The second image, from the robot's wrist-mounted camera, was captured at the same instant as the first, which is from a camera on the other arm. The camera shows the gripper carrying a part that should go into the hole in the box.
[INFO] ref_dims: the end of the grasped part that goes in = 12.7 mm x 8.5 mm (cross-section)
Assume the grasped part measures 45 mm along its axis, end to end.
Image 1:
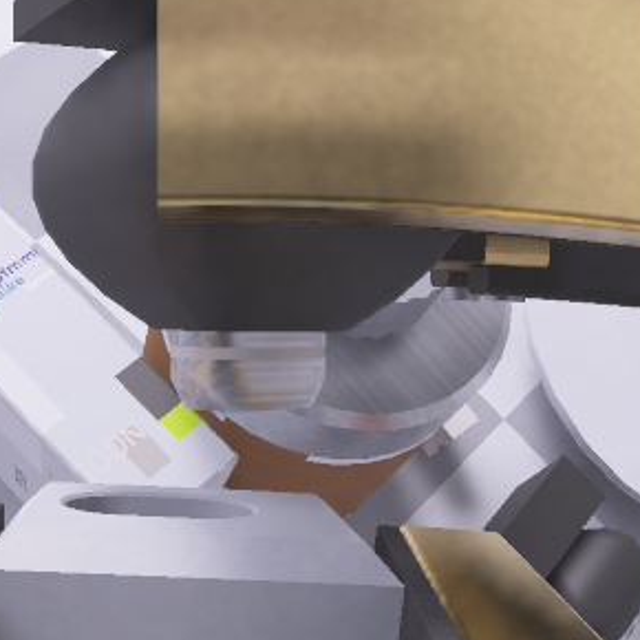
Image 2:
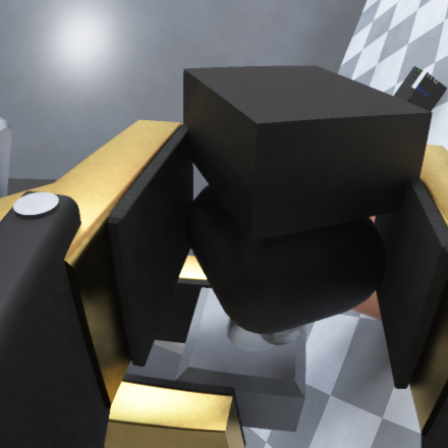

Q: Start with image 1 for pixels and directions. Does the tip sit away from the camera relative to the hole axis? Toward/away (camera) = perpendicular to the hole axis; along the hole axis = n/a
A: yes

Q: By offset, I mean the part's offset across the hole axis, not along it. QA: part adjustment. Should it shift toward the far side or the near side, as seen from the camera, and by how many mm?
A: Near side, 4 mm

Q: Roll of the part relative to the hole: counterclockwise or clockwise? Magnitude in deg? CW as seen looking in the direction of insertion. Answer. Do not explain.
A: 29° counterclockwise

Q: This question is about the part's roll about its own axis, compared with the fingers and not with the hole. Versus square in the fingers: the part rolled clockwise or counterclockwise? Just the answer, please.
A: counterclockwise

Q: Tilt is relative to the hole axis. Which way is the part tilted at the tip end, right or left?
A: Right

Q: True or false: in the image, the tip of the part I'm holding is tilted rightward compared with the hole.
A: True

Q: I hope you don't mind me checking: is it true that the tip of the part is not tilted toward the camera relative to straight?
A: Yes

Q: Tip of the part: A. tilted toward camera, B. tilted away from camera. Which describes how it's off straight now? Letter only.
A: B
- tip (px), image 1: [248, 405]
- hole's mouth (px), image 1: [159, 503]
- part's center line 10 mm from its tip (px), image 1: [249, 280]
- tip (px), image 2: [274, 325]
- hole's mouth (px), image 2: [253, 324]
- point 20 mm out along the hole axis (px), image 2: [261, 249]
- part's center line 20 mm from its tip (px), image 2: [282, 236]
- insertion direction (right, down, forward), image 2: [-0.11, 0.89, 0.45]
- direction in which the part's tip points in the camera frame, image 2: [-0.08, 0.91, 0.40]
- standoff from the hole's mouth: 8 mm
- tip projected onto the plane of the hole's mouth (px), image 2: [270, 350]
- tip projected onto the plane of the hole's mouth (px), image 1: [242, 499]

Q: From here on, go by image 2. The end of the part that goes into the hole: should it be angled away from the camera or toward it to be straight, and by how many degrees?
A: Away from the camera, 3°

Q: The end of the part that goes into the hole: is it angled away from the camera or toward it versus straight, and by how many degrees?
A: Toward the camera, 3°
